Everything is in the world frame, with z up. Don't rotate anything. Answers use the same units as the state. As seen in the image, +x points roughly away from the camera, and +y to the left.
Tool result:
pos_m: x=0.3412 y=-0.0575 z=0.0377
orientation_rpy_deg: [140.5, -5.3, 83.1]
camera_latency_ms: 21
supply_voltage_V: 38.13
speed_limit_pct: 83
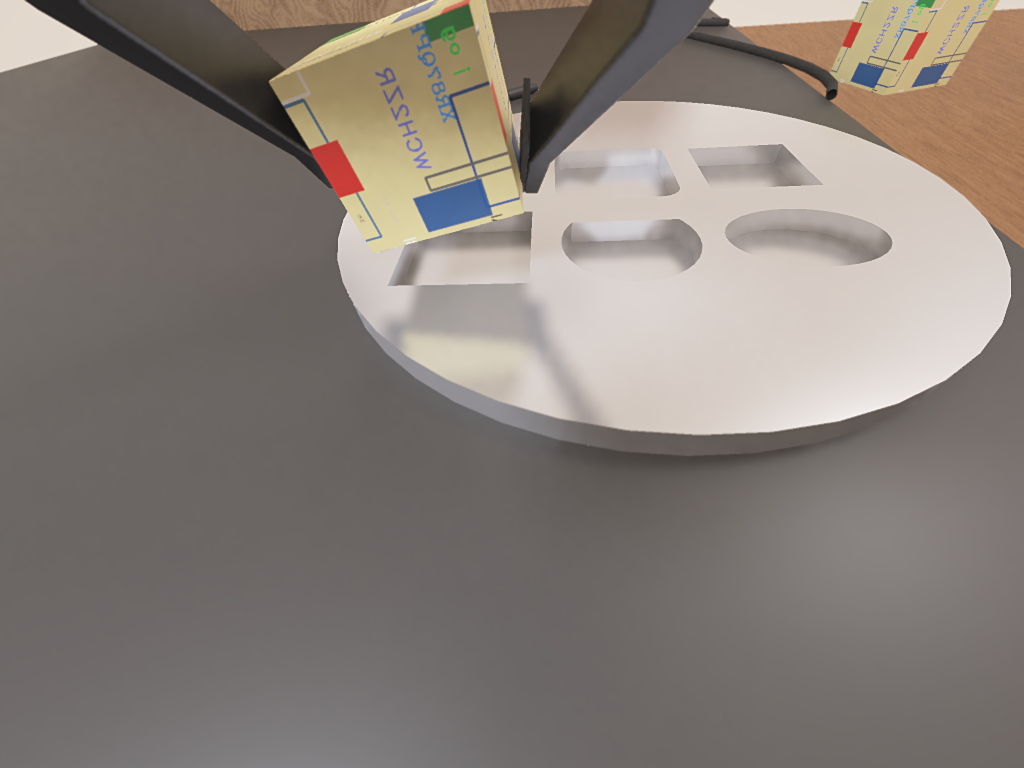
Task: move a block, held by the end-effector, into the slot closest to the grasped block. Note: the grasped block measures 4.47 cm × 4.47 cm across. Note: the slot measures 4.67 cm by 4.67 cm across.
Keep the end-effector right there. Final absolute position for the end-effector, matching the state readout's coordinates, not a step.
x=0.3412 y=-0.0575 z=0.0377
